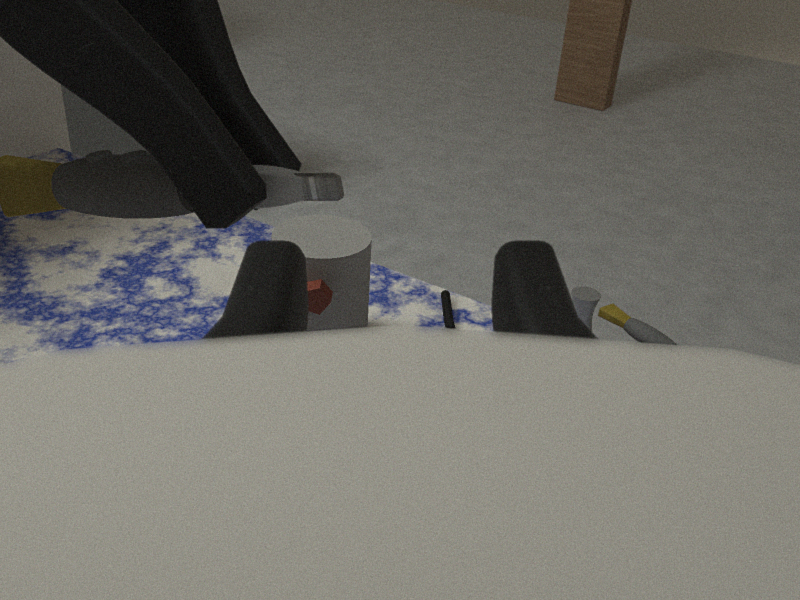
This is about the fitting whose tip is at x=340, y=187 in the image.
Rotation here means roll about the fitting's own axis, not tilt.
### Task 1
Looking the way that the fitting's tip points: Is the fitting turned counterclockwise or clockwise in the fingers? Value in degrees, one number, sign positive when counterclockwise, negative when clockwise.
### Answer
0
